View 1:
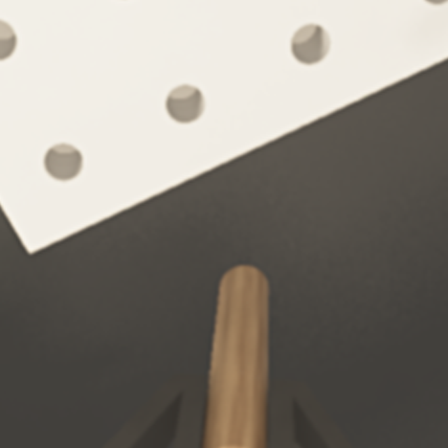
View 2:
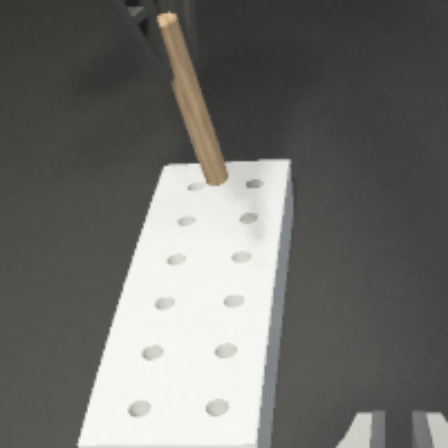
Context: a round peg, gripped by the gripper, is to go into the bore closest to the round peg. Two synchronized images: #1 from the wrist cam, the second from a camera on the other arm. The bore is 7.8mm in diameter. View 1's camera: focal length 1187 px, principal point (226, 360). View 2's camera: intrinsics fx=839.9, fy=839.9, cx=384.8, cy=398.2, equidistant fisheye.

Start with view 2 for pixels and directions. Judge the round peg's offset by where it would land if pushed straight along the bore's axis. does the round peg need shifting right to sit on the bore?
no
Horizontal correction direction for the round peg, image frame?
left
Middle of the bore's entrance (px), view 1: (186, 104)
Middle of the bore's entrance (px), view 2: (226, 350)
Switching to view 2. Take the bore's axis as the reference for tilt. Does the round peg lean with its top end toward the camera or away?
toward
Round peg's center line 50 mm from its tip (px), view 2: (168, 34)
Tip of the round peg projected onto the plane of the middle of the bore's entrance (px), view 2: (244, 349)
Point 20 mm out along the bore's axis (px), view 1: (195, 138)
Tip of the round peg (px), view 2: (218, 180)
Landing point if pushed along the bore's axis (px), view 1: (200, 132)
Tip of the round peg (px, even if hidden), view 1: (244, 286)
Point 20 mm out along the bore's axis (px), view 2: (218, 306)
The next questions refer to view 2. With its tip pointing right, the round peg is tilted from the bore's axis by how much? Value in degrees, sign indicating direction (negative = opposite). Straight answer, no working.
8.9
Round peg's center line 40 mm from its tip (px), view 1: (236, 413)
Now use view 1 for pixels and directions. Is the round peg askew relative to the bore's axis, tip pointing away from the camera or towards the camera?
Away
